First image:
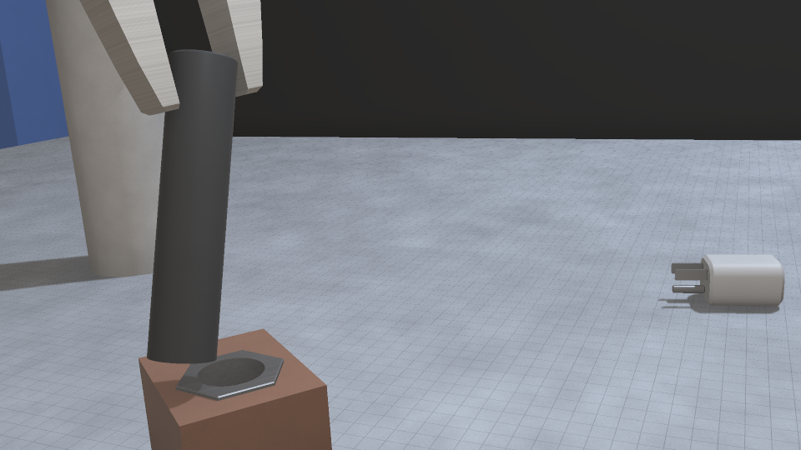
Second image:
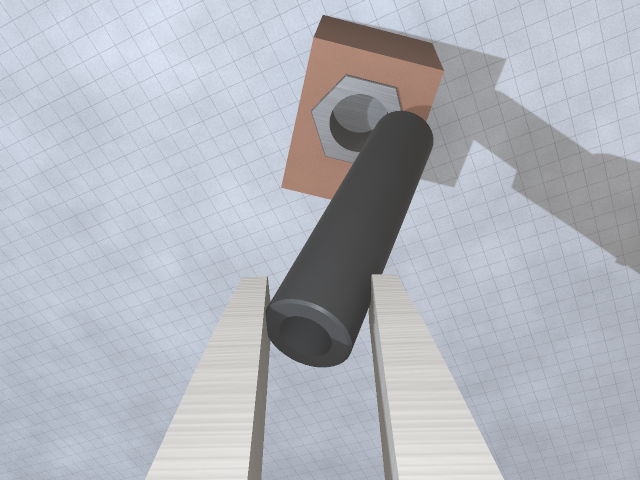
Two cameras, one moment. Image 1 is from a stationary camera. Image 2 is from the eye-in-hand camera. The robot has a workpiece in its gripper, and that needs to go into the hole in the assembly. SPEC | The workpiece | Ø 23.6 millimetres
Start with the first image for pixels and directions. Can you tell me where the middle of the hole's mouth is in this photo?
[231, 371]

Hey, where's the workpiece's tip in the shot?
[182, 358]

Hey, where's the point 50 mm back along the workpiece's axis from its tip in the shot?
[192, 215]

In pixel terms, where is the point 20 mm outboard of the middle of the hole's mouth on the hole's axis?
[225, 320]

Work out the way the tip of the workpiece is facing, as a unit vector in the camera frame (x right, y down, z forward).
[-0.07, 1.00, -0.02]

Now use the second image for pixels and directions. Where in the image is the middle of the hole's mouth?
[359, 123]

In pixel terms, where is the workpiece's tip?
[403, 139]

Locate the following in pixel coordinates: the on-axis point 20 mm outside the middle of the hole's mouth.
[358, 142]

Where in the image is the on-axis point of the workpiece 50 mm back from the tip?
[367, 210]

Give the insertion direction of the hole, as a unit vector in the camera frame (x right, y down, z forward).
[0.08, -0.52, 0.85]

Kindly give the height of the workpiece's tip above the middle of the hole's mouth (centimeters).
1.05 cm

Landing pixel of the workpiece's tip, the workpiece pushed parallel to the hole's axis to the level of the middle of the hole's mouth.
[401, 129]

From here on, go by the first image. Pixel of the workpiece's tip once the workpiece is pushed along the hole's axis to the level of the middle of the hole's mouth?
[185, 385]

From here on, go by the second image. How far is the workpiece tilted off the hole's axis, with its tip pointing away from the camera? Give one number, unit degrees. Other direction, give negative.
-5

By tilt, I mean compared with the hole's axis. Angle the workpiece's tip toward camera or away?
away

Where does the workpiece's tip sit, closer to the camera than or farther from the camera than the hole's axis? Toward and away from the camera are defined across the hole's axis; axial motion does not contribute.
farther

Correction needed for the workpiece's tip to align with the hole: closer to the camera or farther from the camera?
closer

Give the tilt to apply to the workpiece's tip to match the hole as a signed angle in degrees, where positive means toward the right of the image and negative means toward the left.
-16°

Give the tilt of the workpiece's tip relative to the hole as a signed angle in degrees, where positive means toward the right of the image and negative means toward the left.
+16°

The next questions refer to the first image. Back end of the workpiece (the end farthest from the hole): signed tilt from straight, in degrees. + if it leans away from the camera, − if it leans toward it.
13°
